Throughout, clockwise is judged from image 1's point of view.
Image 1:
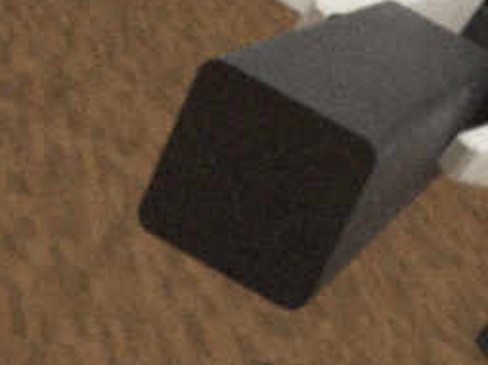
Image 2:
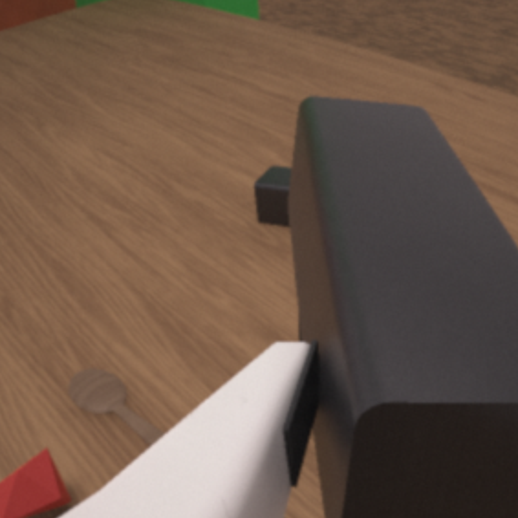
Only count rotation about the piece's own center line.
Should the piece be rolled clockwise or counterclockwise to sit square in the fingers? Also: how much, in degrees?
clockwise, 10 degrees
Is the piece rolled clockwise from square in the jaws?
no
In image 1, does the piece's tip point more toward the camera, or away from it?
toward
